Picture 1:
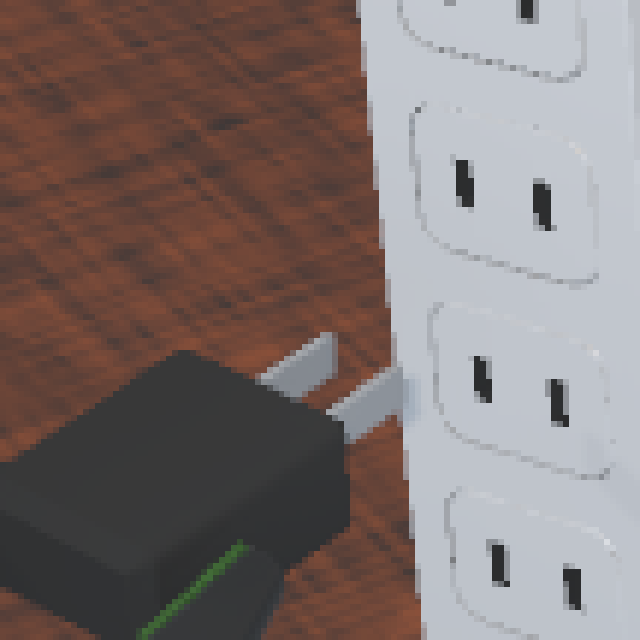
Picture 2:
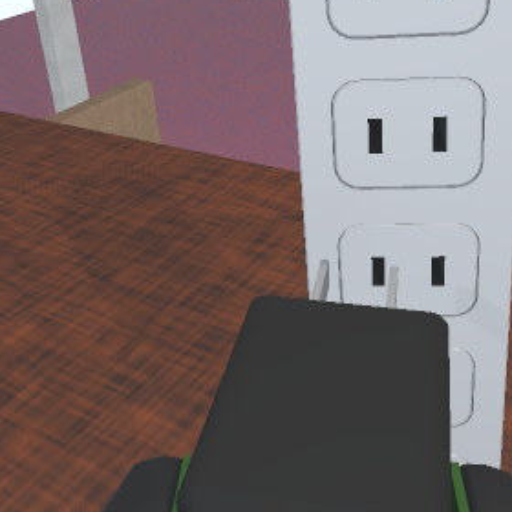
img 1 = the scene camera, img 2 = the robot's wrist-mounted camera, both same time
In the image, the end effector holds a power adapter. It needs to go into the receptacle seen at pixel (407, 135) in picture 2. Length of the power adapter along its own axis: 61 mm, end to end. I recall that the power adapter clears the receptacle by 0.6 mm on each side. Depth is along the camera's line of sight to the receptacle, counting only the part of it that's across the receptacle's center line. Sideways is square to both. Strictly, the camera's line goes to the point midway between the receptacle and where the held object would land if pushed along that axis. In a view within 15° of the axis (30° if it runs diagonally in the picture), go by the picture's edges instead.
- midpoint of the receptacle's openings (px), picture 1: (503, 194)
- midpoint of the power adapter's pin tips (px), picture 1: (367, 366)
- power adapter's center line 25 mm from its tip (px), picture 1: (244, 451)
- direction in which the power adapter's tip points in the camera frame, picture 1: [0.73, -0.47, 0.50]
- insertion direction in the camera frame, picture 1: [0.66, -0.50, 0.57]
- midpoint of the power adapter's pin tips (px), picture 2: (359, 276)
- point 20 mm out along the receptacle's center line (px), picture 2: (415, 180)
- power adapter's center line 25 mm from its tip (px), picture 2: (343, 368)
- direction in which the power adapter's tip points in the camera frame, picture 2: [0.20, -0.40, 0.90]
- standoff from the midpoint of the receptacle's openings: 20.4 mm
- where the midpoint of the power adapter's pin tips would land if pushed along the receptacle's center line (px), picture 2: (358, 220)
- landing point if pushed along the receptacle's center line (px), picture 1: (452, 296)
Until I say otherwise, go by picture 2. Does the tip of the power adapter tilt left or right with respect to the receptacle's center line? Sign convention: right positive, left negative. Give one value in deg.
+6
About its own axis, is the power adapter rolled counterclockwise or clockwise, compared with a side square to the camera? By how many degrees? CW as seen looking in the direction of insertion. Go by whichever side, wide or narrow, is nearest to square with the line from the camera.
7° counterclockwise
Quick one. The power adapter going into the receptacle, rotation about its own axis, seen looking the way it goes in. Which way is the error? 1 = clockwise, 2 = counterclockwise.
1
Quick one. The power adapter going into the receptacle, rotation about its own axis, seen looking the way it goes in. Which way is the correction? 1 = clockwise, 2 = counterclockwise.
2
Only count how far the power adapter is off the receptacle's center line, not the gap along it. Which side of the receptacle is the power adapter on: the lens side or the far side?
the far side
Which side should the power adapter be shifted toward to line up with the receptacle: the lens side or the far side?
the lens side
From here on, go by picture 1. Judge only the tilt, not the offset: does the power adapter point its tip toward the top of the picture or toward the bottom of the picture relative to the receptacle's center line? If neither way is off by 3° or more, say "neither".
down
